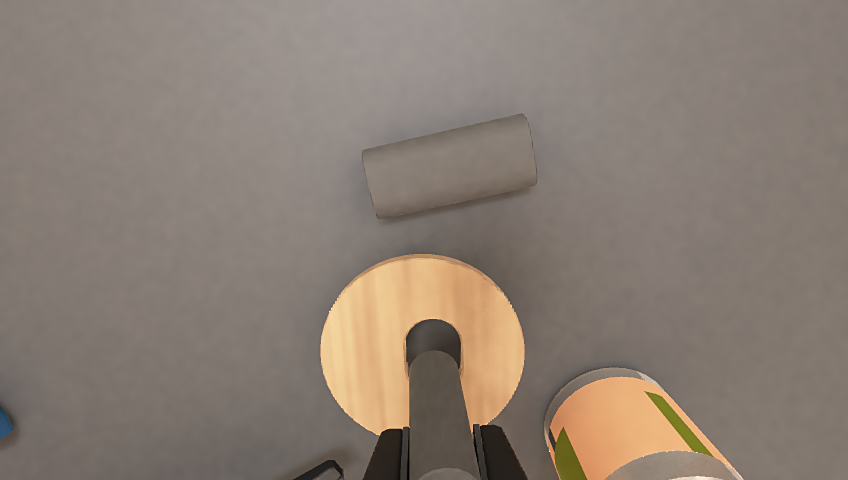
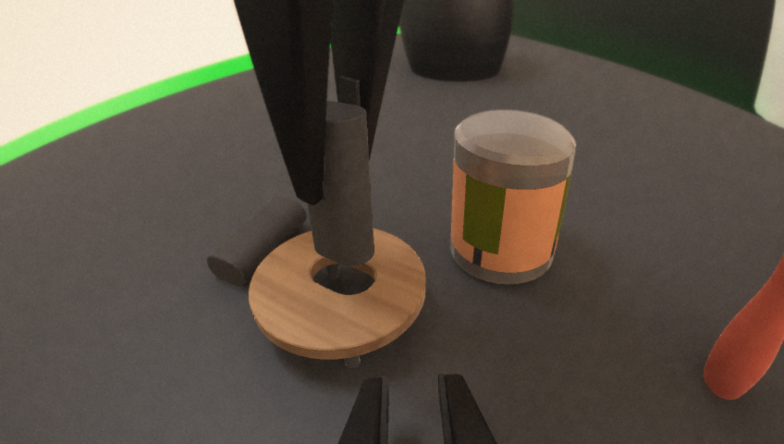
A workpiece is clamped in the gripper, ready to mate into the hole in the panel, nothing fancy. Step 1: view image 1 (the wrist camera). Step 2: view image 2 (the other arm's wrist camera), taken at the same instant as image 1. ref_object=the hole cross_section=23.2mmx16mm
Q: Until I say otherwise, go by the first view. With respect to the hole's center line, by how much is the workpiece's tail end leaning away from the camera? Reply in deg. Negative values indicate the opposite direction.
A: -0.1
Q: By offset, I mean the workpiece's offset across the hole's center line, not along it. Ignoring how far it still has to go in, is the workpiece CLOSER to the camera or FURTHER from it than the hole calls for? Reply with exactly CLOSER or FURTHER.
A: FURTHER
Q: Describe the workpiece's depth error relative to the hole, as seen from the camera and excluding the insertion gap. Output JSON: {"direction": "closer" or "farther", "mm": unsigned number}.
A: {"direction": "farther", "mm": 2.4}
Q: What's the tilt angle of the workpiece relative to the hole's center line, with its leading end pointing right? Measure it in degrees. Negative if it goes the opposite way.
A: -2.0
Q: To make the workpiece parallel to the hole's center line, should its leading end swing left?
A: no
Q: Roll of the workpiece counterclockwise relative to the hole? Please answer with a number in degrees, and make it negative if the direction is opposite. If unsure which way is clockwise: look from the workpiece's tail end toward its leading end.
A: 0.0
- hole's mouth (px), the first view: (433, 357)
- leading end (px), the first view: (434, 384)
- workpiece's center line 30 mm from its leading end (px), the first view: (442, 460)
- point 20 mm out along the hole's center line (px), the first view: (434, 395)
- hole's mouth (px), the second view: (342, 272)
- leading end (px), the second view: (344, 249)
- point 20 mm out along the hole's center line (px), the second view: (334, 223)
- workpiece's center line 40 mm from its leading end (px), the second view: (331, 129)
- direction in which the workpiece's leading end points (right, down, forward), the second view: [0.03, 0.83, 0.56]
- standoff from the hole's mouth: 11.0 mm
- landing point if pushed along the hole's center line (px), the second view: (347, 275)
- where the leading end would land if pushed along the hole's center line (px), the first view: (433, 364)
